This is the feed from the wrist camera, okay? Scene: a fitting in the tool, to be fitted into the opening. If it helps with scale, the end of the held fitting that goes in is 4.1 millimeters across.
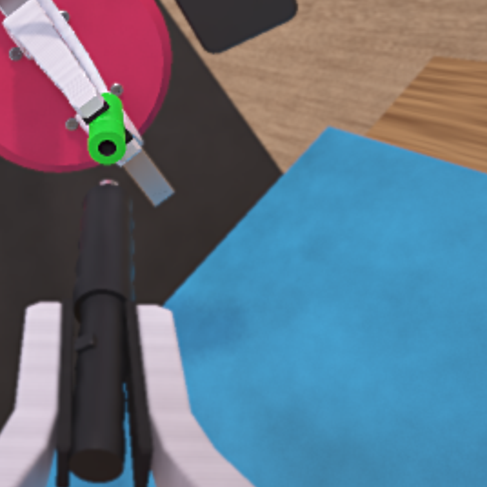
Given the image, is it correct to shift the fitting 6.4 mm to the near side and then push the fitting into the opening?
Not yet. That move goes the wrong way. Tilt the fitting's tail end 2° right, pivoting on its leading end. Move the fitting 6.4 mm to the far side. Then guide it straight in.

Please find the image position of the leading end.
x=108, y=187

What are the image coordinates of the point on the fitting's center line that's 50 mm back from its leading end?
x=98, y=412

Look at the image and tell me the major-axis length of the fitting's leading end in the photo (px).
21 px

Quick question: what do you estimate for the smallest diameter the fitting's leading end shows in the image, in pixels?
17 px

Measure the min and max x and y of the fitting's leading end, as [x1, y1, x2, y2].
[98, 179, 119, 196]

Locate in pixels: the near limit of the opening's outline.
x=106, y=139

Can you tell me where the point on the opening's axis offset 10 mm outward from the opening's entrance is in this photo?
x=107, y=169

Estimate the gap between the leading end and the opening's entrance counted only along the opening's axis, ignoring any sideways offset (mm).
27.9 mm

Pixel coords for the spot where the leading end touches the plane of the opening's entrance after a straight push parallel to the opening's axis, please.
x=106, y=124

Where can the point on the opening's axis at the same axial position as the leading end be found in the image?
x=109, y=214
